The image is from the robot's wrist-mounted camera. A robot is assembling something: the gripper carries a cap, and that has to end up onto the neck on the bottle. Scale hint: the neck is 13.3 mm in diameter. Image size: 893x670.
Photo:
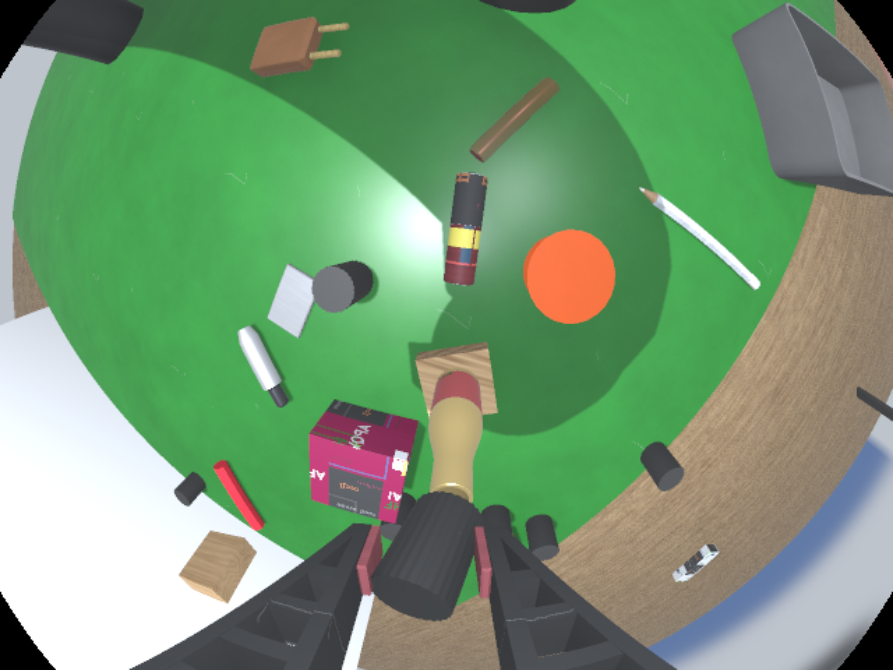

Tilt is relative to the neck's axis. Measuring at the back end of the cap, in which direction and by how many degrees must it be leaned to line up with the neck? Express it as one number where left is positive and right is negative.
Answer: -14°
